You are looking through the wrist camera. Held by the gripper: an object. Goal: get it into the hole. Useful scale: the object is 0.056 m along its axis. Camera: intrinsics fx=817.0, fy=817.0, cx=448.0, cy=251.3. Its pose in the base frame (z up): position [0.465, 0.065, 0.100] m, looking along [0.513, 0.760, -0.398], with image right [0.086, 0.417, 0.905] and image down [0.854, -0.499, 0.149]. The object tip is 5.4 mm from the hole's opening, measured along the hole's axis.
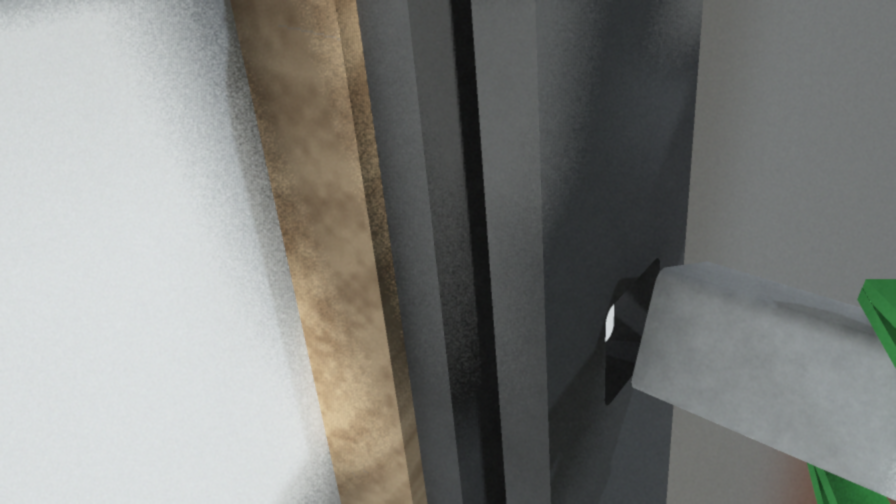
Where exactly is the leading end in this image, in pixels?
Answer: (672, 322)
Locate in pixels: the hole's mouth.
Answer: (632, 331)
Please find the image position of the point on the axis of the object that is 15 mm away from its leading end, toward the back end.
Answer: (789, 365)
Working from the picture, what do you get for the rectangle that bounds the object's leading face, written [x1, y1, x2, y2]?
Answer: [629, 260, 712, 390]
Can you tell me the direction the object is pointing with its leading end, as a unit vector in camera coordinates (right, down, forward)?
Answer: [-0.74, -0.27, 0.62]
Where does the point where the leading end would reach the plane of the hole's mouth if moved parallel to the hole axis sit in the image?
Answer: (633, 310)
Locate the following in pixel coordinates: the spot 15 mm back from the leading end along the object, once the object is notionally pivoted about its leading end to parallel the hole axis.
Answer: (794, 360)
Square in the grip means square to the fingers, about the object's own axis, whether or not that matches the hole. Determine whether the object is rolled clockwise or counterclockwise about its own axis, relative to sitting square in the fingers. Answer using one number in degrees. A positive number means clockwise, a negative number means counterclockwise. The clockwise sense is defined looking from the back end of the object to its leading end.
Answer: 24
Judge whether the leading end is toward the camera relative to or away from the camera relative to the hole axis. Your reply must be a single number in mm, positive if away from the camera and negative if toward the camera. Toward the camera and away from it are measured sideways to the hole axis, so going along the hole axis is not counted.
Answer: -2
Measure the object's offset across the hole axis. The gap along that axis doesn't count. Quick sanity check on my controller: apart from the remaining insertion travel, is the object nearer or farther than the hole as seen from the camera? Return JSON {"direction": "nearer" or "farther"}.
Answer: {"direction": "nearer"}
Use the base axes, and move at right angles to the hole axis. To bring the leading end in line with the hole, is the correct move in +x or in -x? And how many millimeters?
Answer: +x, 3 mm
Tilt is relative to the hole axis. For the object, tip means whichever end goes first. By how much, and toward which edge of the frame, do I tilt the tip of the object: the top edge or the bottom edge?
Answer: 3° toward the bottom edge
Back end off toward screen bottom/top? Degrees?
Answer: Toward screen bottom, 3°
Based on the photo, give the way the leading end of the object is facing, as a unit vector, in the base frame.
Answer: [0.02, 0.30, -0.95]
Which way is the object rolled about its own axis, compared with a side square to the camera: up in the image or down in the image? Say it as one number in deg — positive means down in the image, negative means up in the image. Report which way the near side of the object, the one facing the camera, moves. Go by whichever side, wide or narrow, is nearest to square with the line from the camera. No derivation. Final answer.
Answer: 15
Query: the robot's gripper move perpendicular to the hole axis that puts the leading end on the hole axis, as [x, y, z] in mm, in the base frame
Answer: [3.4, 0.0, 0.0]
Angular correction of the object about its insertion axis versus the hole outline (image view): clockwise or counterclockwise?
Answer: counterclockwise
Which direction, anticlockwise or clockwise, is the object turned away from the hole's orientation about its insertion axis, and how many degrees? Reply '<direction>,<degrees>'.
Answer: clockwise,24
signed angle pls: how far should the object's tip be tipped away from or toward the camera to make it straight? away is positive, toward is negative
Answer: -5°
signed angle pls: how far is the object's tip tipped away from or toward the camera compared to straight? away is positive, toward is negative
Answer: +5°
